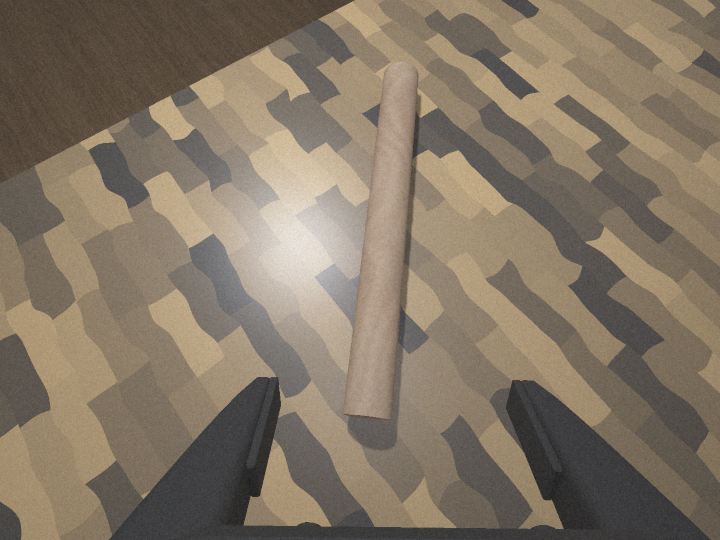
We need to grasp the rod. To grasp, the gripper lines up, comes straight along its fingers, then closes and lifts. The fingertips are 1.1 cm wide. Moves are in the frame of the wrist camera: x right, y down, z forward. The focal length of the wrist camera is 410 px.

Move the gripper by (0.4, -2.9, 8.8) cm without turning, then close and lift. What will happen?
It's held firmly, and lifts cleanly.

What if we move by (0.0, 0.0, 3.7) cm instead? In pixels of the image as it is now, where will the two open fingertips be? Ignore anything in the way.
(299, 361) and (472, 363)

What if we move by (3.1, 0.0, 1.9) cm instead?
(386, 373) and (582, 375)

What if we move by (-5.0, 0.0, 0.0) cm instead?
(103, 390) and (331, 393)

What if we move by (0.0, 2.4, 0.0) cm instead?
(279, 478) and (508, 480)

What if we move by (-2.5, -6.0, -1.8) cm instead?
(158, 159) and (430, 163)

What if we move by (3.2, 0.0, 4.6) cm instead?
(383, 355) and (546, 357)

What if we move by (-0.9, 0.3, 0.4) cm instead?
(252, 397) and (474, 399)

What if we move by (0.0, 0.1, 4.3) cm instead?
(301, 361) and (467, 363)
